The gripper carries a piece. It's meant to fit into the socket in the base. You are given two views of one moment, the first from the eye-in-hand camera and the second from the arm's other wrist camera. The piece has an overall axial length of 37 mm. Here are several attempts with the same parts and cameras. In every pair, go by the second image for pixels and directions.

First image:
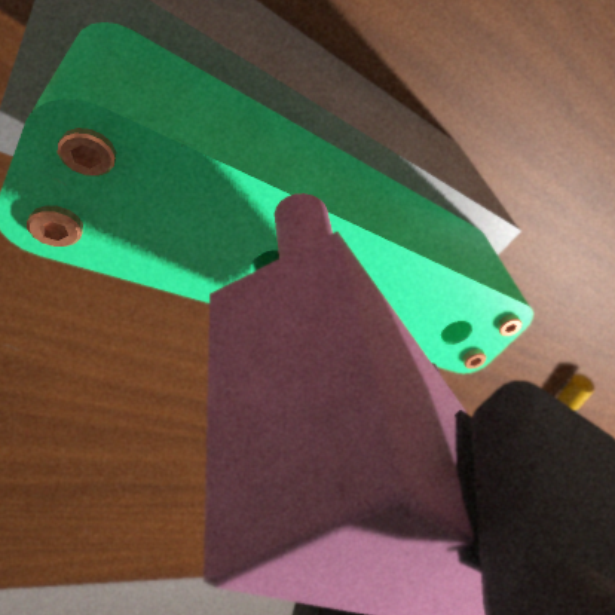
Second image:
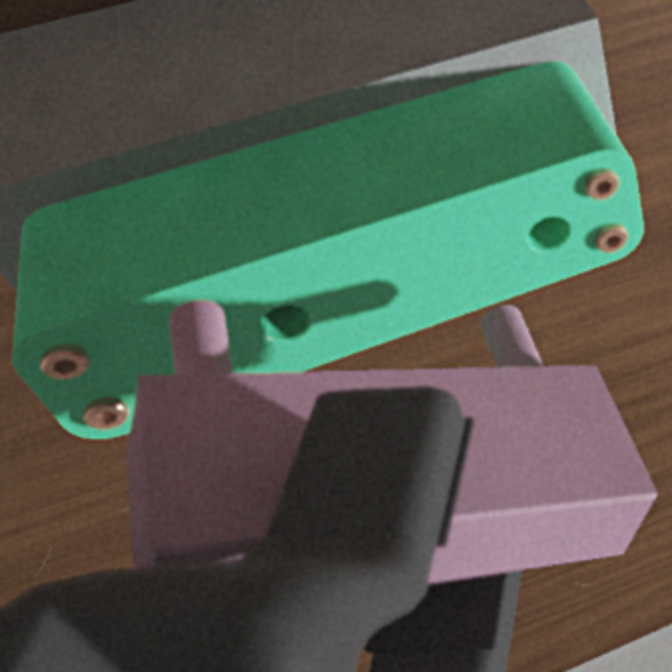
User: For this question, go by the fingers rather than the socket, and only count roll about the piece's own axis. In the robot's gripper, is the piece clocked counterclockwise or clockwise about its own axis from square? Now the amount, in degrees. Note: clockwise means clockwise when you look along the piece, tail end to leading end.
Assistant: clockwise, 29.1°

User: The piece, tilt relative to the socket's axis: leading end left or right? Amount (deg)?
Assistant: left, 0.4°

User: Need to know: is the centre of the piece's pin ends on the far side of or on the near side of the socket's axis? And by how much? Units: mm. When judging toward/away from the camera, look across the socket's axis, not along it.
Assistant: near side, 6 mm

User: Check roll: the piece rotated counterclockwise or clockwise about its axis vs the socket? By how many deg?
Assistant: clockwise, 29.1°
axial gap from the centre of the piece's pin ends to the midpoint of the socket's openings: 10 mm

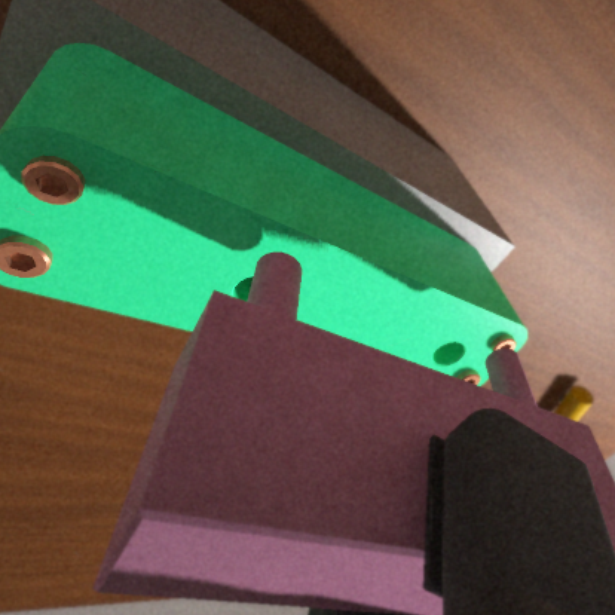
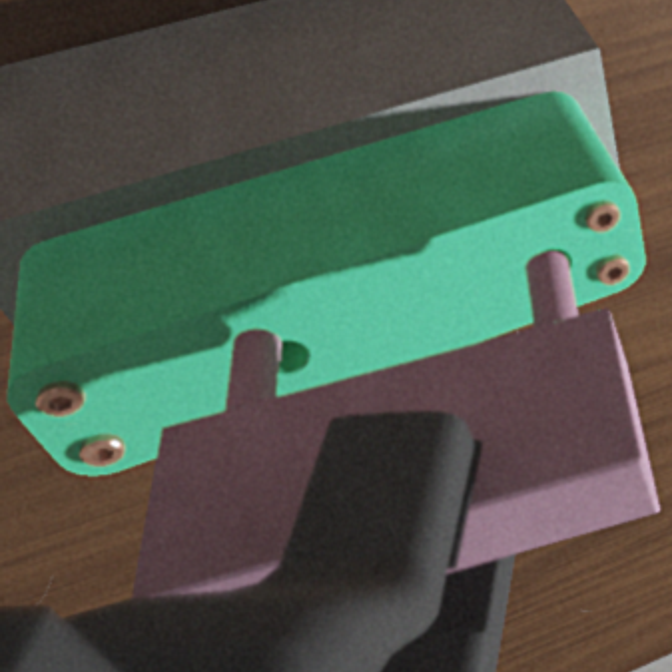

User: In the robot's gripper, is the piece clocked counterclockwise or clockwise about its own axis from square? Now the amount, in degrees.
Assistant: counterclockwise, 4.2°

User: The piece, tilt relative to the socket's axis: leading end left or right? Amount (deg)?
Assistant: right, 10.6°

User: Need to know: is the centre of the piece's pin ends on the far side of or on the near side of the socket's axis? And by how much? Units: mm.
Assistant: near side, 9 mm

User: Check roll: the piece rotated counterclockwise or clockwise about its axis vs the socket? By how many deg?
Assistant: counterclockwise, 4.5°
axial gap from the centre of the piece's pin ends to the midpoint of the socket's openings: 7 mm

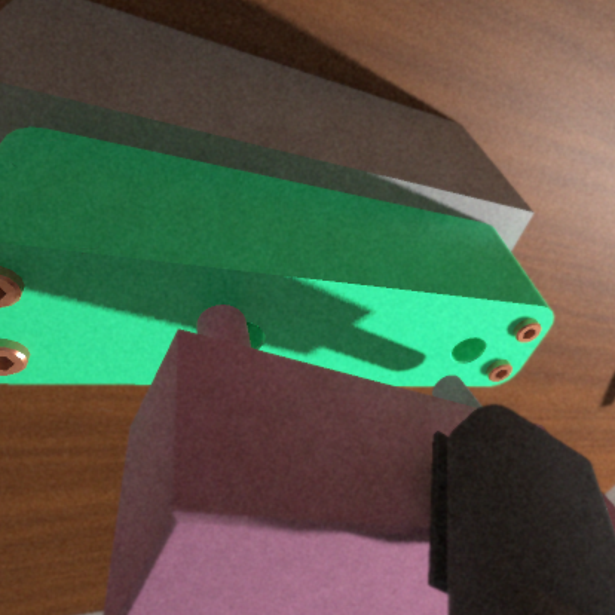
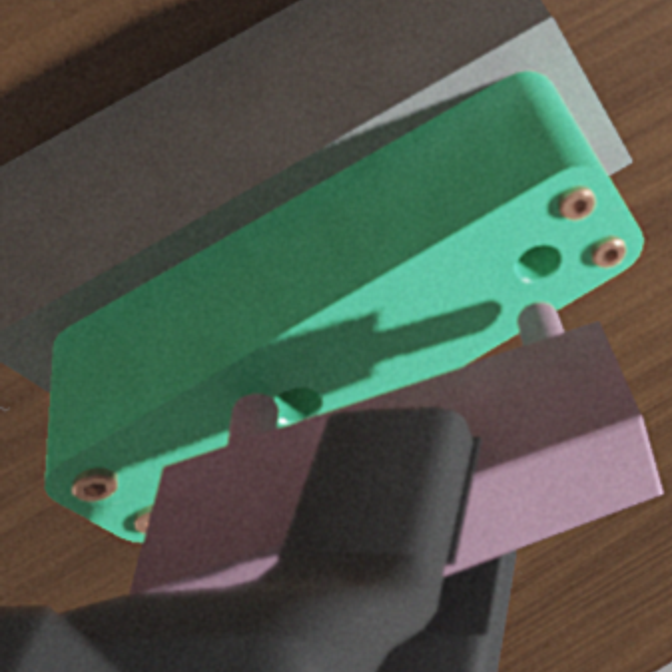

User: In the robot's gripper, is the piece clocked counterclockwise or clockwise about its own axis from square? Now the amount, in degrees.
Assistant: counterclockwise, 1.6°

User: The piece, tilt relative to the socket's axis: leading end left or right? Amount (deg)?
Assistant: right, 5.0°

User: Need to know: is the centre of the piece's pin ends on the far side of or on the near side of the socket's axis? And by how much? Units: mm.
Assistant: far side, 1 mm

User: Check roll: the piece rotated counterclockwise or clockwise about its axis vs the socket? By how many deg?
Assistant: clockwise, 14.9°
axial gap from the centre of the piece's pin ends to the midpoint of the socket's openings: 3 mm

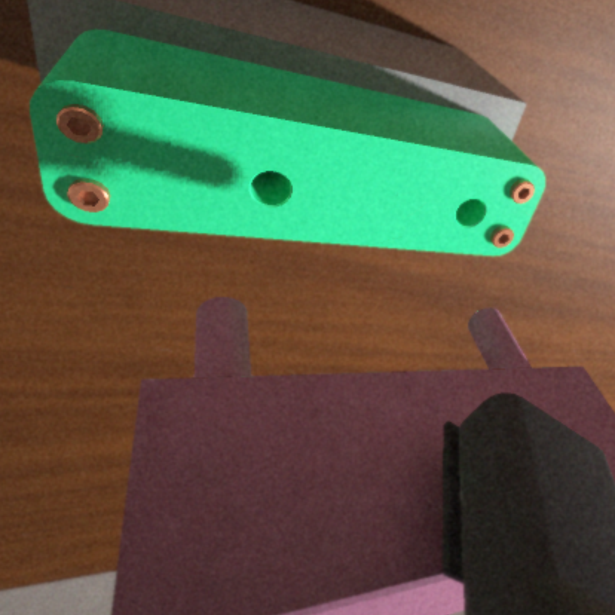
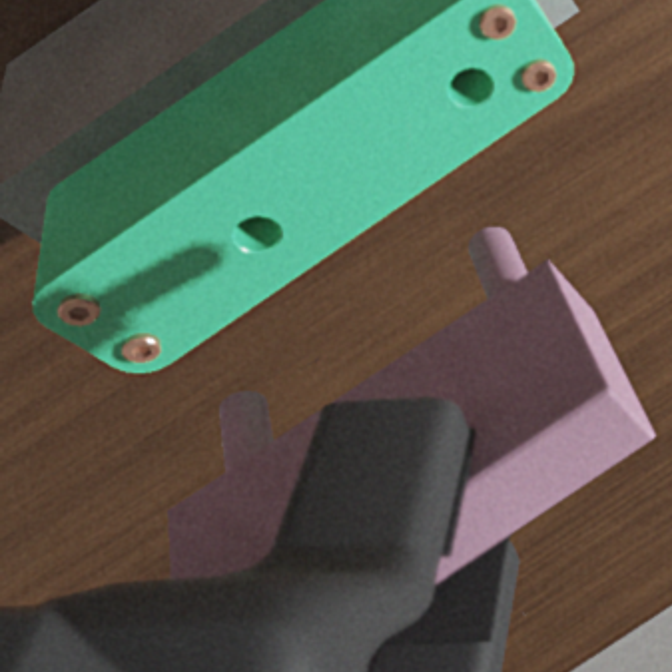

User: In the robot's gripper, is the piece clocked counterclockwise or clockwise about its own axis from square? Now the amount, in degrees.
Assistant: counterclockwise, 19.9°

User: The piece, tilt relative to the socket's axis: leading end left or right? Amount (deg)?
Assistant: left, 1.4°

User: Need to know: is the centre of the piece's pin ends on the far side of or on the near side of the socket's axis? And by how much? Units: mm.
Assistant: far side, 7 mm

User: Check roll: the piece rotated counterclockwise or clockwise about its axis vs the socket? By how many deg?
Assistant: clockwise, 1.8°
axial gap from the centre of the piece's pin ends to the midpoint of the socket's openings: 27 mm

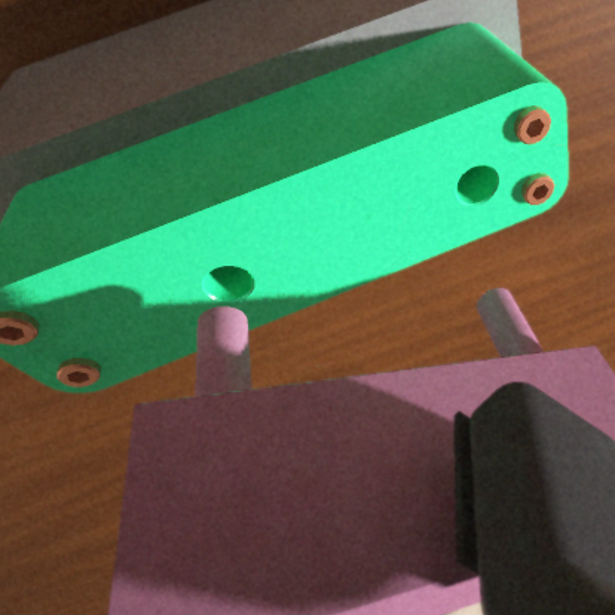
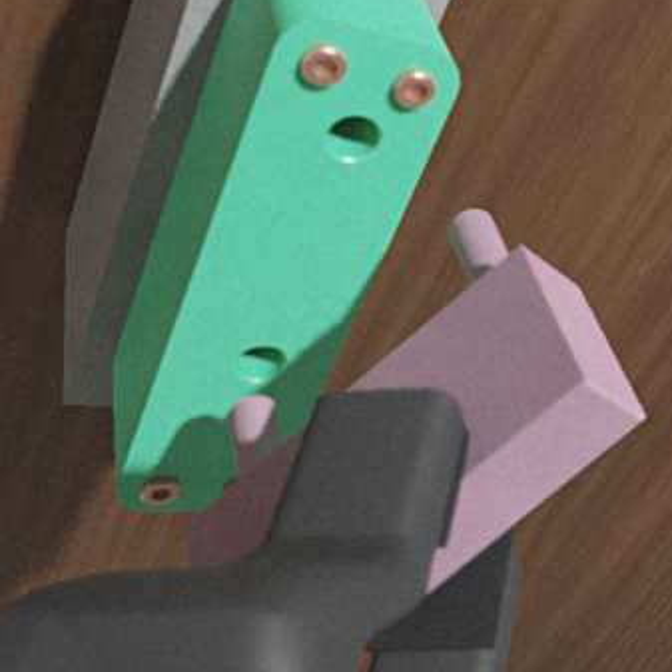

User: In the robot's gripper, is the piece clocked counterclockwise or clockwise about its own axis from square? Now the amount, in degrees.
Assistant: counterclockwise, 28.4°

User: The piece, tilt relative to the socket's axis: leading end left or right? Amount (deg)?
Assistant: left, 0.8°

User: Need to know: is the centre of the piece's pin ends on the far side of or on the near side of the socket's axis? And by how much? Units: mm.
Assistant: far side, 4 mm

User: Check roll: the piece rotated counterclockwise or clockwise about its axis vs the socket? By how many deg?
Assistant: clockwise, 25.8°
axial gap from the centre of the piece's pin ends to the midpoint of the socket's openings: 9 mm

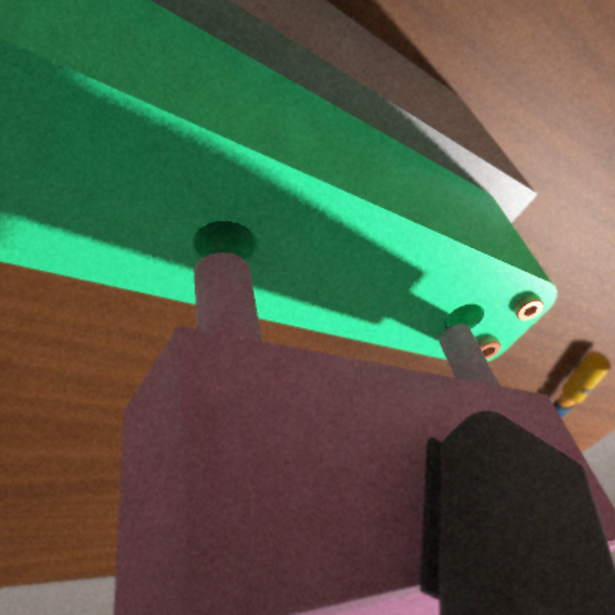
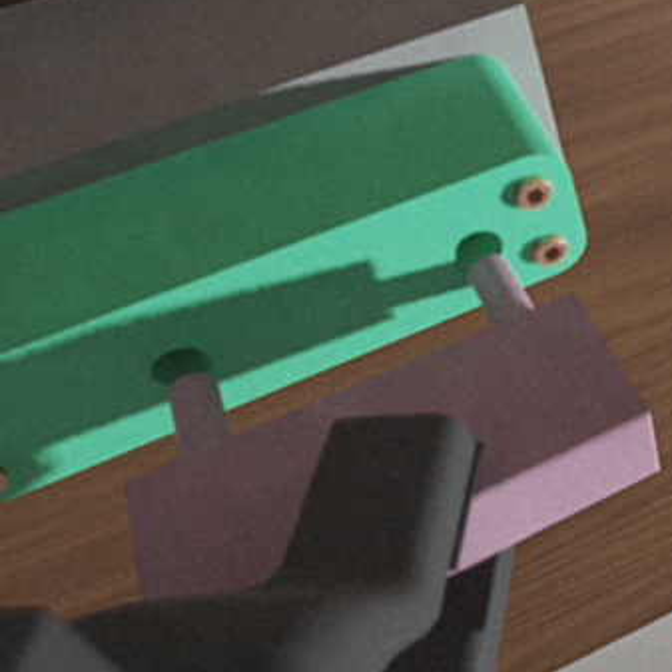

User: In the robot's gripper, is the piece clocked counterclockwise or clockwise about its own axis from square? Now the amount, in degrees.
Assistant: counterclockwise, 0.1°

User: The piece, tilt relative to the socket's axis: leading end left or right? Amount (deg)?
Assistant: left, 2.3°

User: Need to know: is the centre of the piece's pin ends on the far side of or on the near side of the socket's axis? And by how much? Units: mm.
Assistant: far side, 3 mm

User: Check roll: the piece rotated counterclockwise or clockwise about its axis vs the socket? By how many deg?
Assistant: clockwise, 2.3°
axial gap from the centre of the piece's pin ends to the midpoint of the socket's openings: 1 mm
